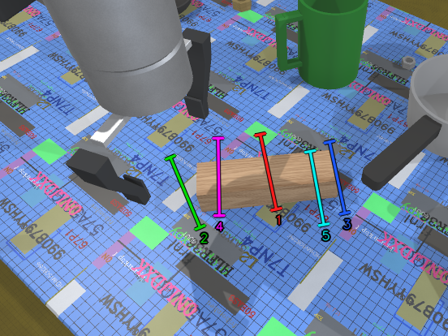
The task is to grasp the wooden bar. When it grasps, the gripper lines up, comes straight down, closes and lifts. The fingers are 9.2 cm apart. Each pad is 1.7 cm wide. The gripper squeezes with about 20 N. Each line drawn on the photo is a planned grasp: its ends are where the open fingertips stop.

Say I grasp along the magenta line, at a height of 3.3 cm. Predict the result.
The fingers miss it, and close on air.
